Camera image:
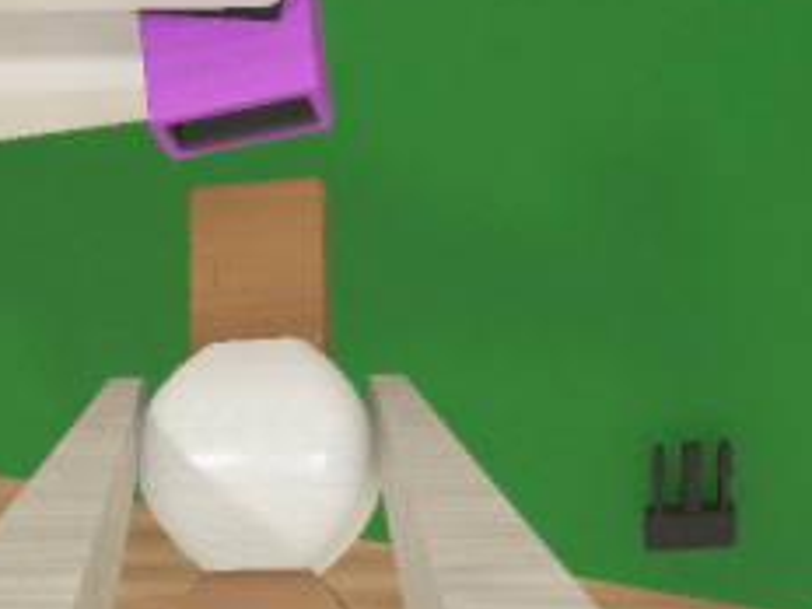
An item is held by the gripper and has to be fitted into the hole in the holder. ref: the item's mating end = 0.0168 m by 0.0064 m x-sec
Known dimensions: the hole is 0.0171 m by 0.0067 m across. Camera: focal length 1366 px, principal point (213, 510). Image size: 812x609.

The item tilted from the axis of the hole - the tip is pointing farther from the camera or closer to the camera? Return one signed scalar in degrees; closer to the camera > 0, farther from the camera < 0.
1
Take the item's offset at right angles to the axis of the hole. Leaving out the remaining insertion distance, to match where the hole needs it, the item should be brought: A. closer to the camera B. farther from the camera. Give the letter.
A
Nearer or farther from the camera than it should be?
farther
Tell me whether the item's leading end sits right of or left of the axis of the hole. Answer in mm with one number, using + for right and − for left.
1.2
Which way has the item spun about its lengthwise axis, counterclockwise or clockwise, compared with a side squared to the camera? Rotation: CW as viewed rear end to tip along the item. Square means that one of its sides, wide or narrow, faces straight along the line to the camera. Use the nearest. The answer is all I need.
Counterclockwise
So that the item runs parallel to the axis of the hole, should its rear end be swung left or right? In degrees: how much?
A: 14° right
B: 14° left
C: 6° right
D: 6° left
C
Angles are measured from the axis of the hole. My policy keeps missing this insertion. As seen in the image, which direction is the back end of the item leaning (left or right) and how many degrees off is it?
Left, 6 degrees
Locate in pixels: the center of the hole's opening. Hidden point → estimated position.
(242, 124)
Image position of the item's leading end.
(259, 192)
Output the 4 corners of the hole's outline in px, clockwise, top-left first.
(169, 127), (304, 98), (314, 122), (183, 149)
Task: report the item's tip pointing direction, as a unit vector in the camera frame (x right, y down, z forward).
[0.00, -0.99, 0.17]
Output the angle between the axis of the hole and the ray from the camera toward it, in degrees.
64°
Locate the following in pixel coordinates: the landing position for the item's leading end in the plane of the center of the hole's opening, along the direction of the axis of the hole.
(253, 142)
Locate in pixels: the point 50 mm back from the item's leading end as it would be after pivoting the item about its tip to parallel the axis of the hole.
(302, 579)
